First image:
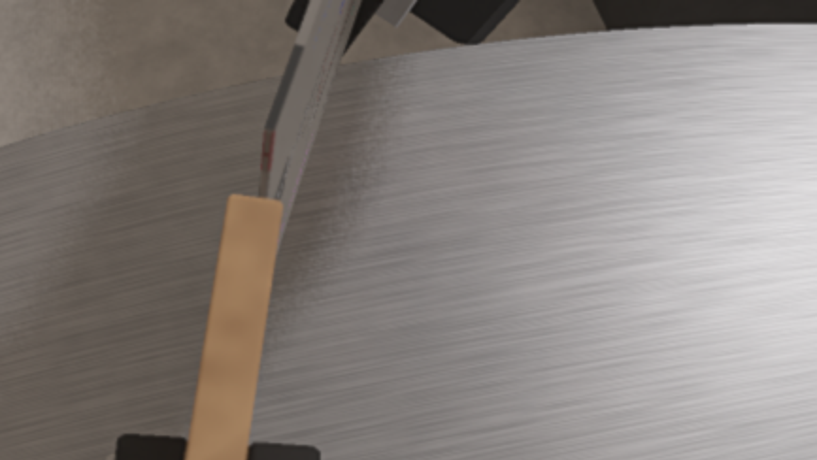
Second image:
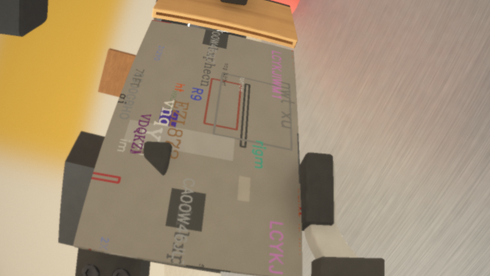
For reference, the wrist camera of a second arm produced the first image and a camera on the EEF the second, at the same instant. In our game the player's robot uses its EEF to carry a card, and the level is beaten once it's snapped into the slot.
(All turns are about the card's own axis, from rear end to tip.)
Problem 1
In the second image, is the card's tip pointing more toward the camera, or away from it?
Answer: away
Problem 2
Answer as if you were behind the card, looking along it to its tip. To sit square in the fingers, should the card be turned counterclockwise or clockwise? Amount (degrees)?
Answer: counterclockwise, 11°
